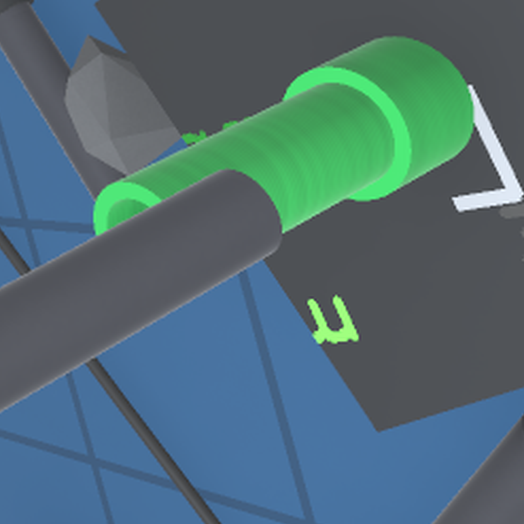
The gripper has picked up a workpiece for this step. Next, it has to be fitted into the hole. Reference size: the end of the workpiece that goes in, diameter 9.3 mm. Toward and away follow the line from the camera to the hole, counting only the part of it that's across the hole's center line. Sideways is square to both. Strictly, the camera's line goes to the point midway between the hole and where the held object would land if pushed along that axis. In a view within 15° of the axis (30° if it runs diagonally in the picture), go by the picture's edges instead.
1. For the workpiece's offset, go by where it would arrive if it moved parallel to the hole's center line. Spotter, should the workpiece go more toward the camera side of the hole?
No
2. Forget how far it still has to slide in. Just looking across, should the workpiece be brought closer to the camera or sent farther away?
farther away
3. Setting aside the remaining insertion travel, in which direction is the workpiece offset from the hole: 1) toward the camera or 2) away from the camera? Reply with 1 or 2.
1
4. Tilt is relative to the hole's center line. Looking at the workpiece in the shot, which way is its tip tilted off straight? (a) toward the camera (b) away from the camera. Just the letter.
a
